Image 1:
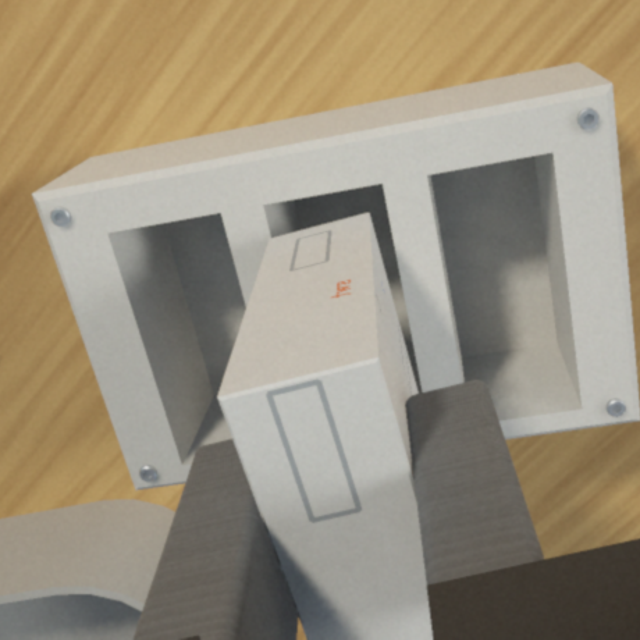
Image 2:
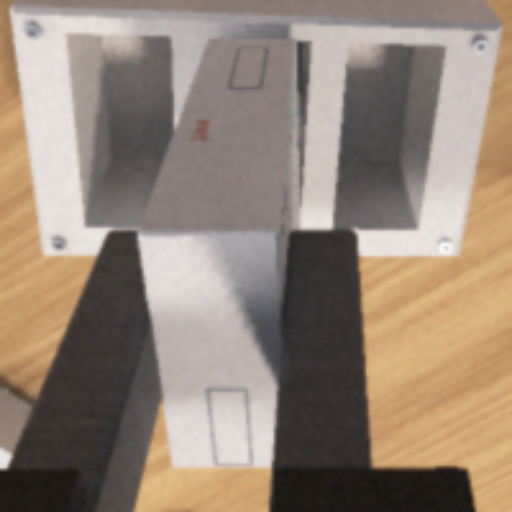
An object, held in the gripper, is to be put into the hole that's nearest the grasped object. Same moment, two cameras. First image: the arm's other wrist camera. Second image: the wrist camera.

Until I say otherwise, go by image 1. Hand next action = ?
Swing the object's back end 3° left, pivoting on its leading end. Twist it 4° clockwise, as seen from its back end. Move the object 1 mm left and 3 mm closer to the camera. Then slide it straight in.
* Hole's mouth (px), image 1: (350, 323)
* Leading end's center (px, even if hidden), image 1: (353, 343)
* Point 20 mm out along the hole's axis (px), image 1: (343, 363)
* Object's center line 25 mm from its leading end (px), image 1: (353, 395)
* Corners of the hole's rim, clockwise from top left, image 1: (263, 204), (382, 183), (429, 430), (322, 445)
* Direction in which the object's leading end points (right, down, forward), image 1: [0.00, -0.37, 0.93]
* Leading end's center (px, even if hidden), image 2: (257, 133)
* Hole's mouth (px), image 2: (258, 140)
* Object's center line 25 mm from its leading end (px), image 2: (248, 191)
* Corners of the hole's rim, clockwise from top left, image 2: (209, 37), (311, 41), (300, 229), (210, 228)
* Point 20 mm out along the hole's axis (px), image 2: (256, 185)
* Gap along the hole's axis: 2 mm
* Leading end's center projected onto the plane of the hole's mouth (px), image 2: (257, 128)
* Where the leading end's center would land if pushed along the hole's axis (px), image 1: (354, 338)
